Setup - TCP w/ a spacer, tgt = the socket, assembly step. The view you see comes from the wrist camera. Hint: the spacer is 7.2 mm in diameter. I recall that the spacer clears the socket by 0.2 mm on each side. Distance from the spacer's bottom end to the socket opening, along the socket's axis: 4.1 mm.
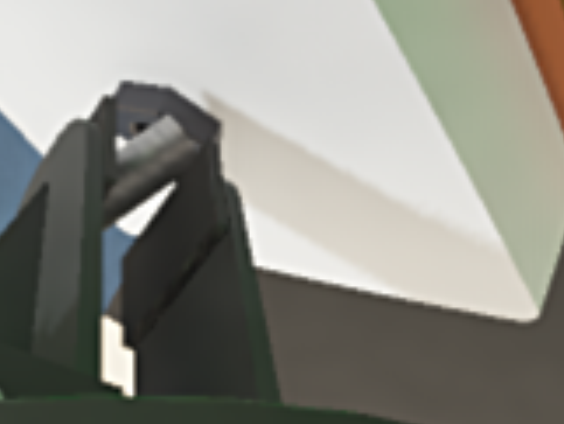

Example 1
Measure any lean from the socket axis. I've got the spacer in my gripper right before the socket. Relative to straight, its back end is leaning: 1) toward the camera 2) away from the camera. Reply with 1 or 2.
2

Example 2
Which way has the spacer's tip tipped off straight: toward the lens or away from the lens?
Toward the lens, by 13°.

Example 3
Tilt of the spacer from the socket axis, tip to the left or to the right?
right

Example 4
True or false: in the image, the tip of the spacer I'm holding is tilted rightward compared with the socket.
True

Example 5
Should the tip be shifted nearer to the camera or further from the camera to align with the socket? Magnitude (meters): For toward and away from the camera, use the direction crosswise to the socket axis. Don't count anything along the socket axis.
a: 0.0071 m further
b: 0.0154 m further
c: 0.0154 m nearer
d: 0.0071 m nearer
b

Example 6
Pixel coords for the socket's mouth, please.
(158, 140)

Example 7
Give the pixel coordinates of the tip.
(184, 139)

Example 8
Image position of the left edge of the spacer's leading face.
(166, 115)

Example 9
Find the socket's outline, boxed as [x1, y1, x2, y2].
[132, 124, 183, 155]

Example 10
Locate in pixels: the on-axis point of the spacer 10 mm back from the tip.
(116, 186)

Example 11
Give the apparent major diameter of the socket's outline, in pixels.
56 px

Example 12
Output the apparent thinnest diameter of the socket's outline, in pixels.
20 px

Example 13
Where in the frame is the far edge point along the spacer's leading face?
(183, 145)

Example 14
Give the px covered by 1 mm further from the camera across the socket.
2.6

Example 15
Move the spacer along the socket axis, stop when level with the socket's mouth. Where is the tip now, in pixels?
(198, 111)

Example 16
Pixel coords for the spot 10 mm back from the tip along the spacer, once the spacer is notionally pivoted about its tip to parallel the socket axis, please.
(147, 209)
